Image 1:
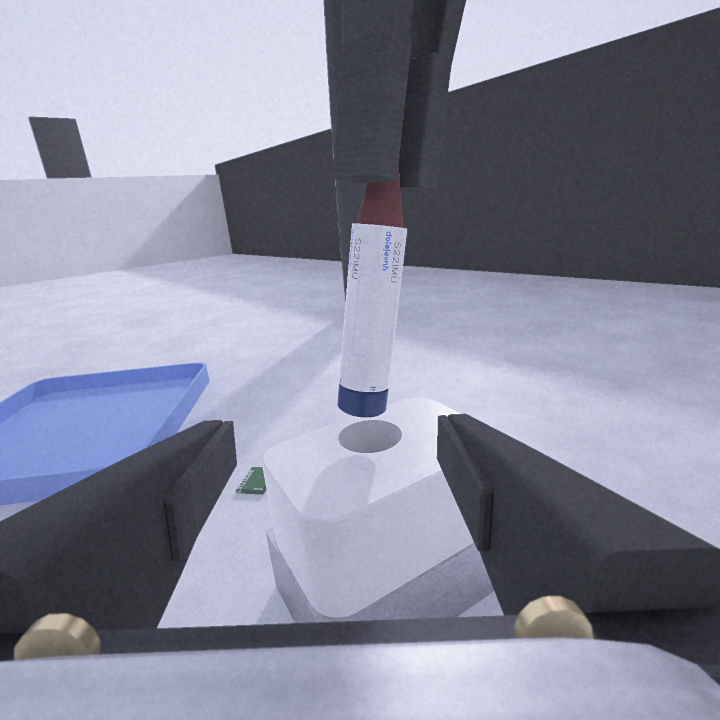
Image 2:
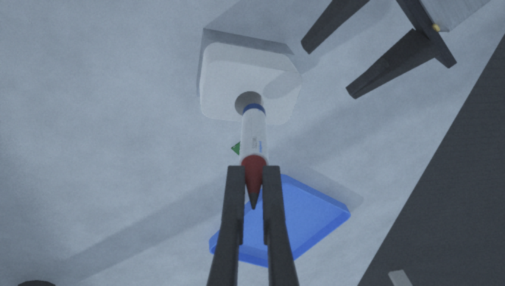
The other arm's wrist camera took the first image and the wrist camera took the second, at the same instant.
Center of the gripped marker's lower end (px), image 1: (361, 408)
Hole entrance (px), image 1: (369, 435)
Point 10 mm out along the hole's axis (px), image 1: (368, 411)
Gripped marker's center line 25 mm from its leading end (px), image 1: (368, 342)
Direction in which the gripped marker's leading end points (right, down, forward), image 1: [-0.09, 0.96, 0.27]
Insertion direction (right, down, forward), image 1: [0.08, 0.94, 0.34]
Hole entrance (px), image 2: (249, 104)
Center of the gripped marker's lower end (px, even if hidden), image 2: (254, 112)
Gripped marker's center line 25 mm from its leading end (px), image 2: (254, 129)
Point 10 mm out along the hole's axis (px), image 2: (251, 110)
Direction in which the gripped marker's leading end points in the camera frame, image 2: [-0.01, -0.56, 0.83]
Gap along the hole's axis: 12 mm
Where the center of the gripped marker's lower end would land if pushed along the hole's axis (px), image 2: (251, 105)
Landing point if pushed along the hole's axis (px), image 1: (364, 436)
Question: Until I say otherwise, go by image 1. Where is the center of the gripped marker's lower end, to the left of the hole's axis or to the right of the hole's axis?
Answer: Left
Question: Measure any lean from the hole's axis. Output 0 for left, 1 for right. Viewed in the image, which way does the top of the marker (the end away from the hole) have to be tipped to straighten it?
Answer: 0
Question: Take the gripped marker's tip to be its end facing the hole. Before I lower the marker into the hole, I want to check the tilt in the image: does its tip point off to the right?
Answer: No
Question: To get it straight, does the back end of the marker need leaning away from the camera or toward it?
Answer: Toward the camera
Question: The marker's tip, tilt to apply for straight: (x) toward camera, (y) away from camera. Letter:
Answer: y
